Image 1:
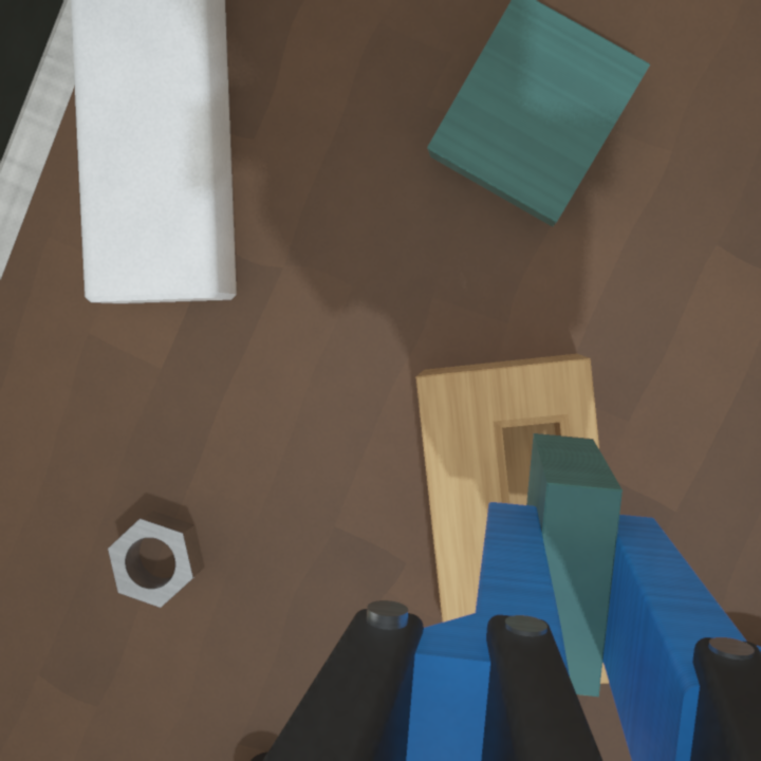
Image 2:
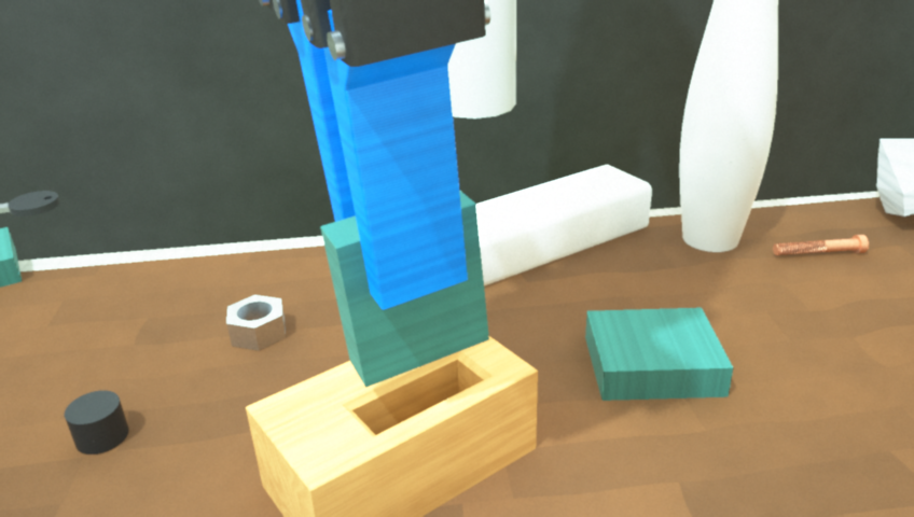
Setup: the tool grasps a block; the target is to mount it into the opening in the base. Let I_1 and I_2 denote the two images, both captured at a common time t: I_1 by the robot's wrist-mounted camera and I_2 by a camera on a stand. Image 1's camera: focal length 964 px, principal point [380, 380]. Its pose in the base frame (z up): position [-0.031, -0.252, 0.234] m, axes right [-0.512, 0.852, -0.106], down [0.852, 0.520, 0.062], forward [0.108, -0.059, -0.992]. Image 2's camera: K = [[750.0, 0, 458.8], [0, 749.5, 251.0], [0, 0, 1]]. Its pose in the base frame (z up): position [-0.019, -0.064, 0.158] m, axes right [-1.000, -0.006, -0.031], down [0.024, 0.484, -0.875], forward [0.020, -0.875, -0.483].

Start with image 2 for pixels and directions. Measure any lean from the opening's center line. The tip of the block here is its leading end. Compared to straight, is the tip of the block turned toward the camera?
No
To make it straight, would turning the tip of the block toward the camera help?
Yes
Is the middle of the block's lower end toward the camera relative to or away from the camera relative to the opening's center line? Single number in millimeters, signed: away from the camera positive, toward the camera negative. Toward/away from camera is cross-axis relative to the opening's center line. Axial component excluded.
-2
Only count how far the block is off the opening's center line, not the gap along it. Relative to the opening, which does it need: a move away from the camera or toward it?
away
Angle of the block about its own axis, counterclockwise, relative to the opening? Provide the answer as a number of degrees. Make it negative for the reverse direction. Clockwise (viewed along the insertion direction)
-11
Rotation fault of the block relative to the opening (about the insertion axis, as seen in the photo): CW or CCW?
CW
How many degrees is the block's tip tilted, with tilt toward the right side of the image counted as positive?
4°
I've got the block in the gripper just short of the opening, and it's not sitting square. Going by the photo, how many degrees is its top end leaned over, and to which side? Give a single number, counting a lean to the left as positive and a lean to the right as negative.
4°
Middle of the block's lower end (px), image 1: [554, 519]
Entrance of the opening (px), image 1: [539, 506]
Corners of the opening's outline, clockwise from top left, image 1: [502, 428], [560, 422], [576, 584], [518, 589]
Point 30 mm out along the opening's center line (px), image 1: [549, 538]
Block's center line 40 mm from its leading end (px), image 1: [573, 591]
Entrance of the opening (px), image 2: [419, 389]
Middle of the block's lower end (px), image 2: [420, 351]
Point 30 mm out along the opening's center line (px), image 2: [412, 294]
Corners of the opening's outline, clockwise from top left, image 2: [350, 405], [457, 354], [484, 375], [375, 430]
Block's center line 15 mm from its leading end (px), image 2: [412, 303]
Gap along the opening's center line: 14 mm
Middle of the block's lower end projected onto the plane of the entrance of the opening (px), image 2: [423, 394]
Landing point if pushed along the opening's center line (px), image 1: [549, 506]
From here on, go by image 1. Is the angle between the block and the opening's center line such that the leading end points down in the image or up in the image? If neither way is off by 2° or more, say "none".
Up
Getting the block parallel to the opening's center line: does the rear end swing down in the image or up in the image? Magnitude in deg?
Up, 4°
